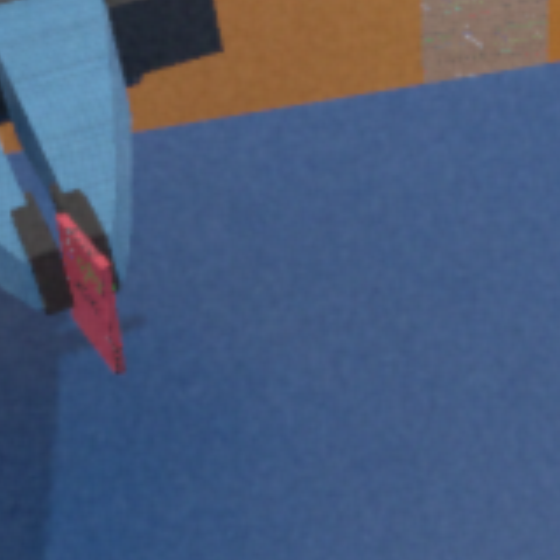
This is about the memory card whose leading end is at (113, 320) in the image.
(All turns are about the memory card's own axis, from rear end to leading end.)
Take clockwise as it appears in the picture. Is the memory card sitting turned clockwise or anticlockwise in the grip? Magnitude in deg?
7 degrees clockwise
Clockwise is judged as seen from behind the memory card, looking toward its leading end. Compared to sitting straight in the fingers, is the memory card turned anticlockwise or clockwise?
anticlockwise
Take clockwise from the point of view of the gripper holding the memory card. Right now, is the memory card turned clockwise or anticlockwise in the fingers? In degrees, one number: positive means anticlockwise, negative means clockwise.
7
